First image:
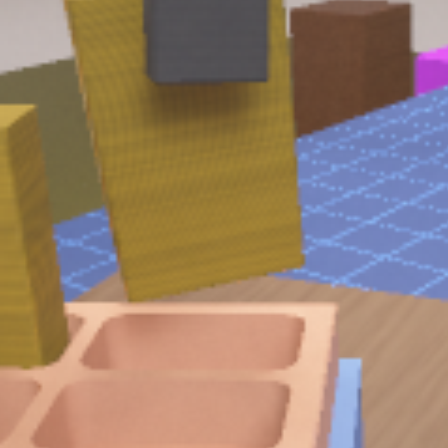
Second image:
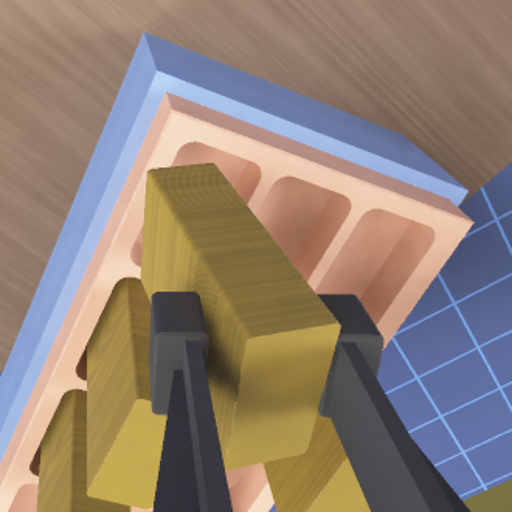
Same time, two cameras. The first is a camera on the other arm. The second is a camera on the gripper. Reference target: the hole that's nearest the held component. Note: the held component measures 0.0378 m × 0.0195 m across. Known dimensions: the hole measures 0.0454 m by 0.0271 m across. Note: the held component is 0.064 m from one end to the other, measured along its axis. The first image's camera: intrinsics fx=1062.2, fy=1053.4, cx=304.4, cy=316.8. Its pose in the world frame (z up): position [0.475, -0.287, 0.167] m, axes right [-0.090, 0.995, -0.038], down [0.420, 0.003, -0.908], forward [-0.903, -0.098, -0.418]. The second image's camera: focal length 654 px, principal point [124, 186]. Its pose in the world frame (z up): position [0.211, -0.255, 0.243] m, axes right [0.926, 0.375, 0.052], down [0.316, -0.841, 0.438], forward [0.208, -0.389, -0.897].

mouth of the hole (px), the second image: [194, 216]
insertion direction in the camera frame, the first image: [0.04, 0.91, 0.42]
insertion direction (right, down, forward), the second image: [-0.05, -0.44, 0.90]
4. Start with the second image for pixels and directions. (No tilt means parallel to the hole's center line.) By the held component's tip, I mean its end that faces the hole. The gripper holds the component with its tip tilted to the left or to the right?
The tip is tilted to the left.
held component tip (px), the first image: [209, 261]
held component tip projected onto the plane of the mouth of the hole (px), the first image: [214, 322]
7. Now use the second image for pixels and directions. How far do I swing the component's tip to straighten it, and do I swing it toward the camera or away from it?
8°, away from the camera
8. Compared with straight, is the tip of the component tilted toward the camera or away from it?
The tip is tilted 8° toward the camera.
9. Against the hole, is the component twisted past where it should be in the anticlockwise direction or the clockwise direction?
anticlockwise
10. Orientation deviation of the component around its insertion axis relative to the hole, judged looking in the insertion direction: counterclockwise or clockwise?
counterclockwise
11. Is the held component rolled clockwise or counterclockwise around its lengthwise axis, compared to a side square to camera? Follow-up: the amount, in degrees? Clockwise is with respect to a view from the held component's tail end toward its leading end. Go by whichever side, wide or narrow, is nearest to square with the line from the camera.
clockwise, 29°
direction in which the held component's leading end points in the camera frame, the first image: [0.06, 0.79, 0.61]
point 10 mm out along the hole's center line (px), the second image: [199, 232]
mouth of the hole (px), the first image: [195, 340]
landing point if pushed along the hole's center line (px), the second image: [170, 200]
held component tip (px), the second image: [176, 224]
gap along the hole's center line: 15 mm
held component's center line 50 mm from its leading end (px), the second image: [250, 350]
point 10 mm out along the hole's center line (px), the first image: [192, 297]
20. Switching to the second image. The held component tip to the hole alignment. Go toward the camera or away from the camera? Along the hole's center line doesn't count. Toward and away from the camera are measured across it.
away
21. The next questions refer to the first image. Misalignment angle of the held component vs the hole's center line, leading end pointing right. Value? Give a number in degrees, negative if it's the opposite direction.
3
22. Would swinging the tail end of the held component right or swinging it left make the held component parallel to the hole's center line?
right
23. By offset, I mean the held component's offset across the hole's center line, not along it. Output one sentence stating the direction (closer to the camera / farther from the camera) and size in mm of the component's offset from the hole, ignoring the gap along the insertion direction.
The component is 8 mm farther from the camera.
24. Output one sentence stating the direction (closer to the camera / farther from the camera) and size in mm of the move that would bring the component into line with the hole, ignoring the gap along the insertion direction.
Move it 8 mm closer to the camera.
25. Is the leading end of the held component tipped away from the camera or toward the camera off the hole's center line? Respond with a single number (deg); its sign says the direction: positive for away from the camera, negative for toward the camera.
12
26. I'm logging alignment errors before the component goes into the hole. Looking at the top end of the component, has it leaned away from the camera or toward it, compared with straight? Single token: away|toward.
toward
